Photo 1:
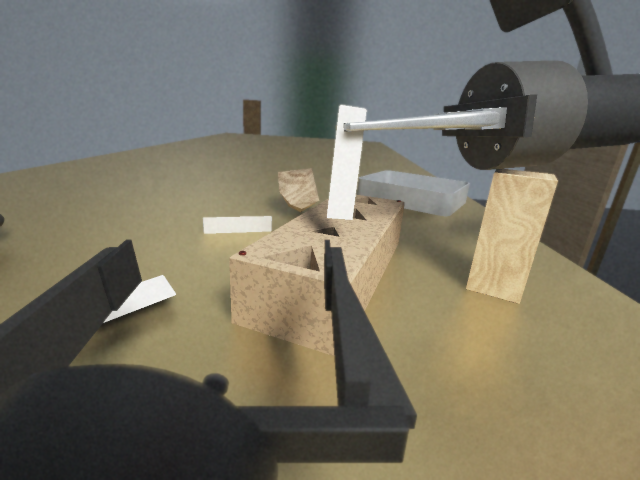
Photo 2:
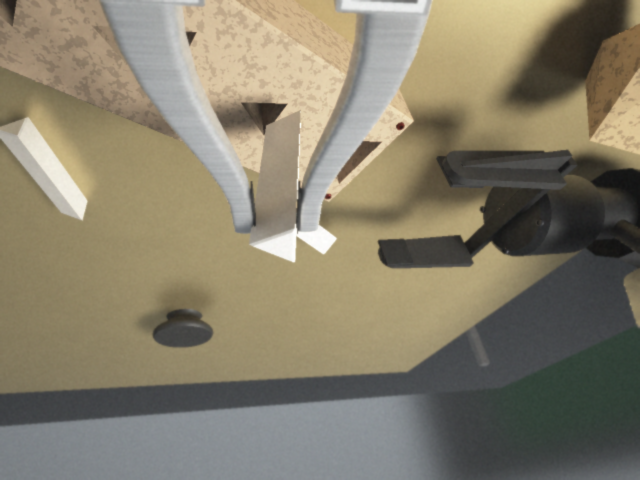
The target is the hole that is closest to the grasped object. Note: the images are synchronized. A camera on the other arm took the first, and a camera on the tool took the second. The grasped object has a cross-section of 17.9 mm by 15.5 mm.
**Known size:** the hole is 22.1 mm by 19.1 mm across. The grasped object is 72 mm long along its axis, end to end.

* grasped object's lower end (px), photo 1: [337, 218]
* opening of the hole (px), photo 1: [328, 231]
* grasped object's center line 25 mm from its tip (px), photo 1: [341, 182]
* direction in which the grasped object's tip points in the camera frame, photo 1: [-0.11, 0.98, 0.19]
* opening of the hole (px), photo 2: [264, 114]
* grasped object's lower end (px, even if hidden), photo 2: [289, 125]
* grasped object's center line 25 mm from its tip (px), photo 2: [286, 159]
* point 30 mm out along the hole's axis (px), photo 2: [268, 157]
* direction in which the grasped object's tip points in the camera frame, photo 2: [-0.01, -0.76, 0.65]
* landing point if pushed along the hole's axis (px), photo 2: [286, 108]
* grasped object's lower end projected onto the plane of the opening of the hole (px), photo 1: [335, 236]
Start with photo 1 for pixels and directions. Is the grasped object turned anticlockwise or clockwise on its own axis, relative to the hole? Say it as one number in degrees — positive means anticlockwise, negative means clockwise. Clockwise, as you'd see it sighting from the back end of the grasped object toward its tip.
34
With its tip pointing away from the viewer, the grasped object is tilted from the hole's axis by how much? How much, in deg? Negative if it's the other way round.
-9
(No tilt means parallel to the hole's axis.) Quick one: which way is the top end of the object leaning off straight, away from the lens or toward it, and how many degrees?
Away from the lens, 9°
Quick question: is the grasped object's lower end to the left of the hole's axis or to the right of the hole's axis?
right
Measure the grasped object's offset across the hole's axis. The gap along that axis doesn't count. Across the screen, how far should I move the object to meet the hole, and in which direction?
6 mm to the left
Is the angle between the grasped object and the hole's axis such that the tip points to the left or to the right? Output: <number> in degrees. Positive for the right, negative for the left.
-2
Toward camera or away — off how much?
9 mm toward the camera.
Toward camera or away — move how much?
9 mm away from the camera.
